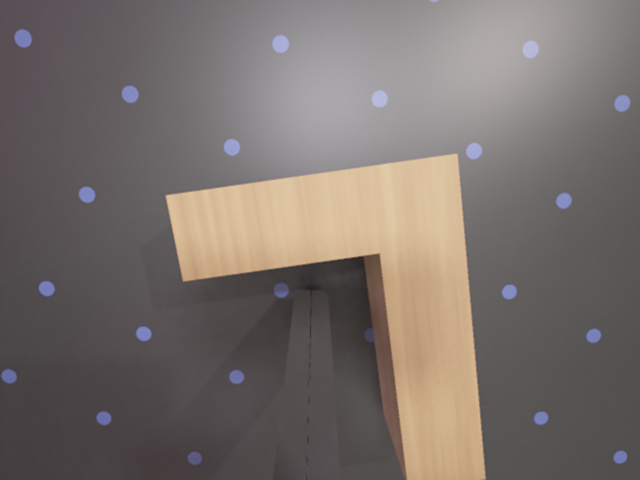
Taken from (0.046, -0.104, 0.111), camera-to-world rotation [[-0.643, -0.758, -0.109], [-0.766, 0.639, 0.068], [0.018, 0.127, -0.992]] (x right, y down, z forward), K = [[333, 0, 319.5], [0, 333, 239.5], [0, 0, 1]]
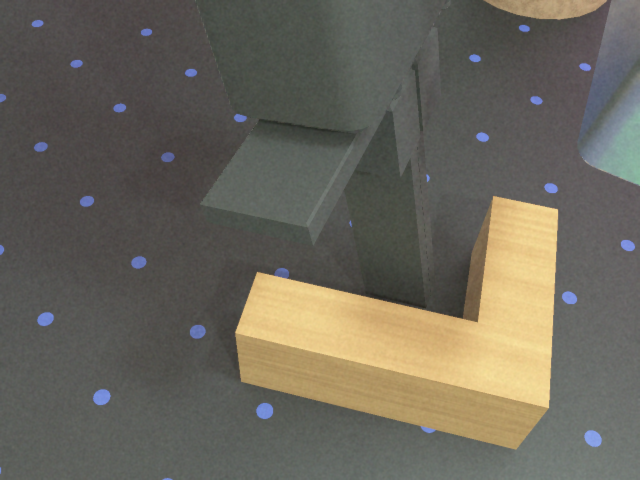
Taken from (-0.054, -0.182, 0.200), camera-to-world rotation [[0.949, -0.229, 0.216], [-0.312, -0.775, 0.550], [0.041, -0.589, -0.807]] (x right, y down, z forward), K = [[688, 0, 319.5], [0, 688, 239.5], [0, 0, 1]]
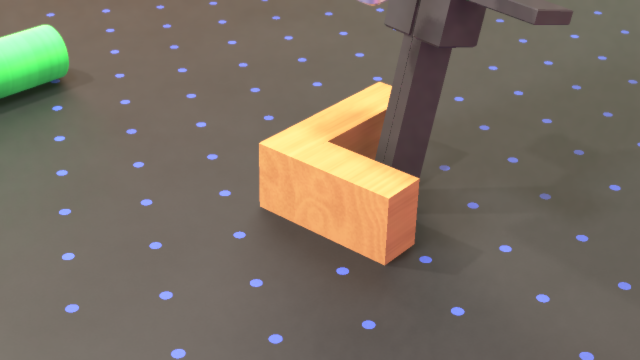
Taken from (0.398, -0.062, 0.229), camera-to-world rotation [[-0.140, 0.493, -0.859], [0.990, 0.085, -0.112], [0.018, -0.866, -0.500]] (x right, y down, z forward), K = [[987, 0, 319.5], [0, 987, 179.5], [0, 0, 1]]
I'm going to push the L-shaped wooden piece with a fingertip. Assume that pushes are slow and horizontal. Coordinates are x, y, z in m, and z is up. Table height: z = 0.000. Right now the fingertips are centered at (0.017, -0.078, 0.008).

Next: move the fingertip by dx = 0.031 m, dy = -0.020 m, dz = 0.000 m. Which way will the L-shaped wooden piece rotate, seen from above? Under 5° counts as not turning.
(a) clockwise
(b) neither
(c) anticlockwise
a

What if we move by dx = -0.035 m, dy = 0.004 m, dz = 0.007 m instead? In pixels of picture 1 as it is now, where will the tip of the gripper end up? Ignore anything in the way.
(375, 417)
